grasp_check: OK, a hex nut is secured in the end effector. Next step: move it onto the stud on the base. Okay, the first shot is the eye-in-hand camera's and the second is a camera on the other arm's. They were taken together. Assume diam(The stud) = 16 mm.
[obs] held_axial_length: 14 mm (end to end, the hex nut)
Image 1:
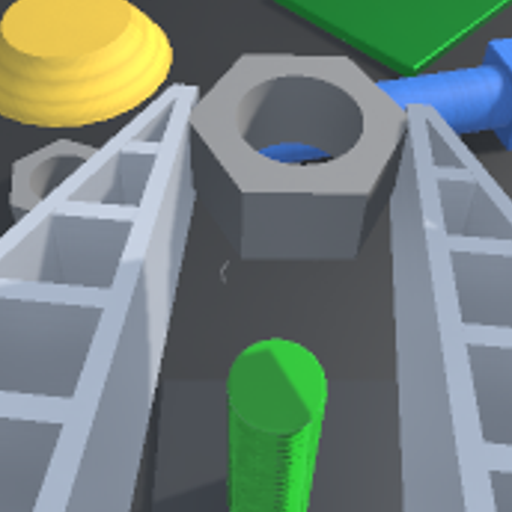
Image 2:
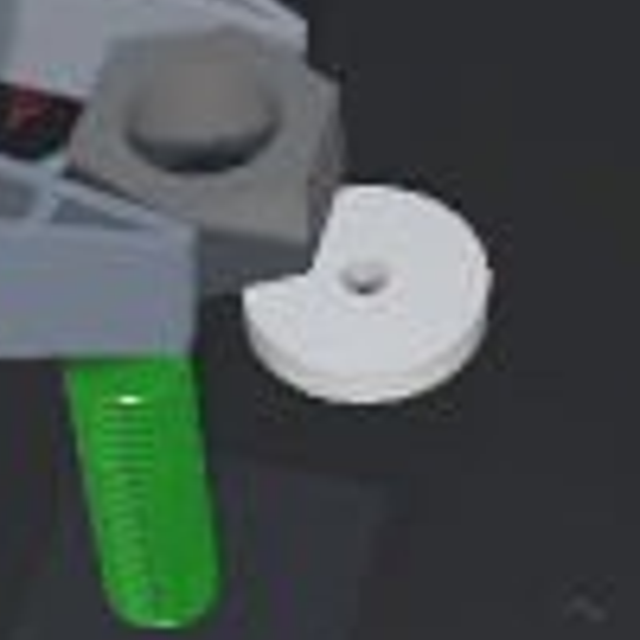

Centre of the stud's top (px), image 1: (277, 382)
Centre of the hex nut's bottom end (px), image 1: (293, 185)
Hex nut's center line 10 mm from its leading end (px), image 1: (297, 136)
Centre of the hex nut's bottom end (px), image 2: (213, 206)
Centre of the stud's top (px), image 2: (125, 351)
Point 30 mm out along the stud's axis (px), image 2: (98, 181)
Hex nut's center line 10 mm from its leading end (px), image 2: (205, 142)
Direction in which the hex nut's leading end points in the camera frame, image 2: [0.09, 0.63, 0.77]
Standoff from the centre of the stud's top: 30.6 mm
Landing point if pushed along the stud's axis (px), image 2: (232, 381)
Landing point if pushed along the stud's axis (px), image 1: (284, 304)
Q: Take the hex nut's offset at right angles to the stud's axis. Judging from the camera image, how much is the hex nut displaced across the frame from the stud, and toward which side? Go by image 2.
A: 12.2 mm toward the right
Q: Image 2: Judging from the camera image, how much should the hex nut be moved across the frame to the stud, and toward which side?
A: 12.2 mm toward the left
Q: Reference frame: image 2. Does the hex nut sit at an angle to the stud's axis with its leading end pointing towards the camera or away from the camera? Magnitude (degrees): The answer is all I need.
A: 0°
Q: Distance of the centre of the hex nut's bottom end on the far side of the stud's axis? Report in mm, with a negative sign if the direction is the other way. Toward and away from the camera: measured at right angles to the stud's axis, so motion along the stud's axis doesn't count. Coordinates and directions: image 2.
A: -6.8
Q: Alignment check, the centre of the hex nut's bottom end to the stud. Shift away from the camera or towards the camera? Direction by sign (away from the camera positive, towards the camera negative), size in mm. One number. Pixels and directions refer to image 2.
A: +6.8
